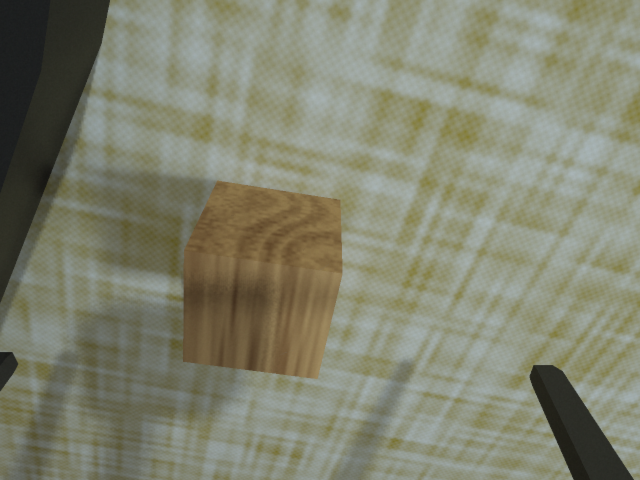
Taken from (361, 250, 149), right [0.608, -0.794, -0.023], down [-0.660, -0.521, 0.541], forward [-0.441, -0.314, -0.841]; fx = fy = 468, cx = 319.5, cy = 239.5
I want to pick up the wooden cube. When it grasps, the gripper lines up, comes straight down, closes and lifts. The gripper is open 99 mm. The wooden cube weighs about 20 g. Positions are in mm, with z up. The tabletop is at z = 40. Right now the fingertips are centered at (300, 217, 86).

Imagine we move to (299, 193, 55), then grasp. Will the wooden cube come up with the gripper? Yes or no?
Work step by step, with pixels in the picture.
Open fingertips: (171, 313) and (544, 322)
Their height above the table: 15 mm
Way in: clear.
The fingers overlap it by 17 mm from their tips.
They meet a corner or a slope.
That's too steep for friction to hold.
Answer: No
